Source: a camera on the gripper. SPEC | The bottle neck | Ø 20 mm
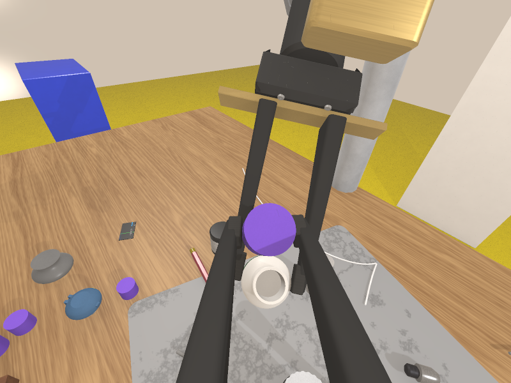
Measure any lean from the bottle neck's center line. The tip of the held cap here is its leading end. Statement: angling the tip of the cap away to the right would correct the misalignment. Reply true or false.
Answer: true
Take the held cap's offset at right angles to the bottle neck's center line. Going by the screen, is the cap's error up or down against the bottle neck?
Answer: The error is up on the screen.
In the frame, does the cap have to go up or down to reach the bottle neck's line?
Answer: It has to go down in the frame.
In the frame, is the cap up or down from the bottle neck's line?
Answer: It's up from the line in the frame.
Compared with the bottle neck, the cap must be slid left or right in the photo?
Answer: Right
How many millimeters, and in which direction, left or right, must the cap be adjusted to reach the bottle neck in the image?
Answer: 3.6 mm, right
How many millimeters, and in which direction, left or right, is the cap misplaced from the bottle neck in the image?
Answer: 3.6 mm, left
